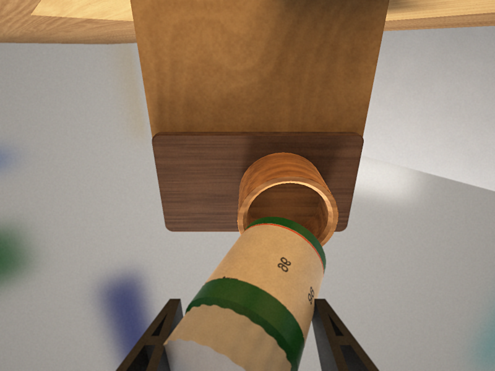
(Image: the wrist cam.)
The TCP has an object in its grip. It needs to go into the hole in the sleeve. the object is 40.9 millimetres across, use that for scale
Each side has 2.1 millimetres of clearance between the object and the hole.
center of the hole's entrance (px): [287, 221]
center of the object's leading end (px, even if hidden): [282, 251]
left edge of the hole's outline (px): [247, 229]
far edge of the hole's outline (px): [293, 253]
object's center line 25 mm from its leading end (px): [263, 290]
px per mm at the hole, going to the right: 1.8
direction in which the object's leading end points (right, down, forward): [0.41, -0.43, 0.80]
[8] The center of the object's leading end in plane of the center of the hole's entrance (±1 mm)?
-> no
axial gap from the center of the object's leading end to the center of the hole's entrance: 22.4 mm
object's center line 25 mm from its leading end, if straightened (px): [290, 293]
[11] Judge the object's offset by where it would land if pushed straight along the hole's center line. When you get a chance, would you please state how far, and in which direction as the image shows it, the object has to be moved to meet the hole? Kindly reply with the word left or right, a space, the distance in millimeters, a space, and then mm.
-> right 5.5 mm
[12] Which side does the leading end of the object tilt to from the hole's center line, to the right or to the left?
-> right
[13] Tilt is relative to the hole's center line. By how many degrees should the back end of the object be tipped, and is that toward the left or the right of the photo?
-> 24°, toward the right.
